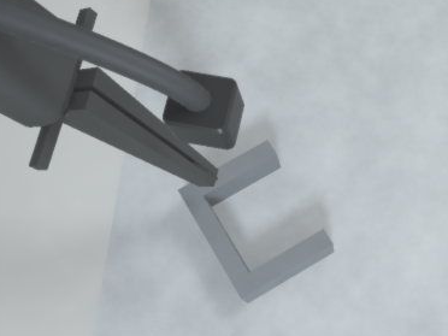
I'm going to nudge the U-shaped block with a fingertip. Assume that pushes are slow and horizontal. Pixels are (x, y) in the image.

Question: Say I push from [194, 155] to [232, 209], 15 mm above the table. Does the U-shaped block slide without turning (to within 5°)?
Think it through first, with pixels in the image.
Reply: In the image, it goes mostly down.
The center of mass is at [246, 228].
The push's line passes through the center of mass.
Pushing down, through the center of mass, slides it with almost no turn.
Answer: Yes
